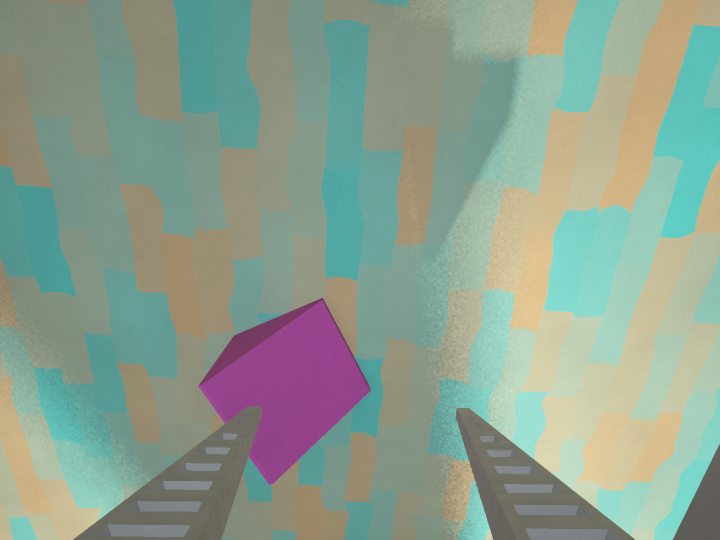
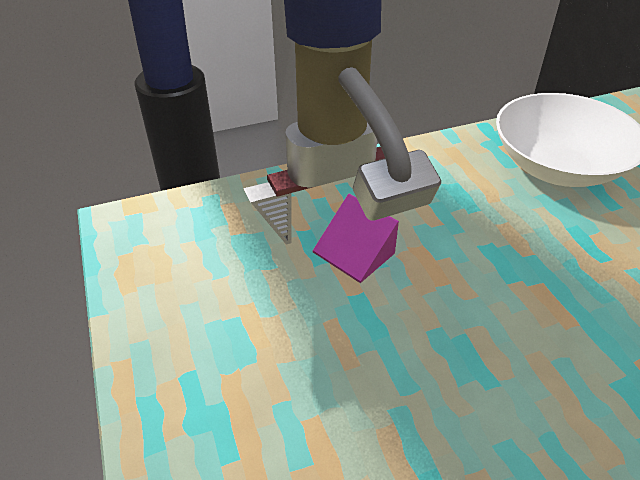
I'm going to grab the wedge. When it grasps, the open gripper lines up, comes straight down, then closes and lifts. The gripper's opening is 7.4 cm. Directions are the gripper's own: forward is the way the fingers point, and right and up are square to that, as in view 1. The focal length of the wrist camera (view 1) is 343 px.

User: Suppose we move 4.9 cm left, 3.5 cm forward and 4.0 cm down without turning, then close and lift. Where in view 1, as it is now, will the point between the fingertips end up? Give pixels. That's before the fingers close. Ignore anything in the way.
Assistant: (263, 426)

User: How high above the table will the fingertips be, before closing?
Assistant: 1.6 cm

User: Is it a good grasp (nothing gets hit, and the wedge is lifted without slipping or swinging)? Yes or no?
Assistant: No

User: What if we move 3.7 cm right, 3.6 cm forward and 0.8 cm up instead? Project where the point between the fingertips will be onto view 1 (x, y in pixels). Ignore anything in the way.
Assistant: (438, 344)

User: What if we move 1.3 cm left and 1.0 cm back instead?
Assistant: (322, 430)

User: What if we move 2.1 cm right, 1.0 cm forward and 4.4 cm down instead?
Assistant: (405, 476)

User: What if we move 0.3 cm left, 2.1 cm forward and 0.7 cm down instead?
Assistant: (353, 391)

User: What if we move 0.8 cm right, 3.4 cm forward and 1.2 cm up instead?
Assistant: (376, 338)

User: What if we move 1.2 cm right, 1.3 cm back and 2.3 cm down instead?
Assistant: (390, 488)

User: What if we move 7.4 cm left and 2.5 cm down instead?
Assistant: (174, 460)

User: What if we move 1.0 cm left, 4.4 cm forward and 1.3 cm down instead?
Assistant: (339, 371)
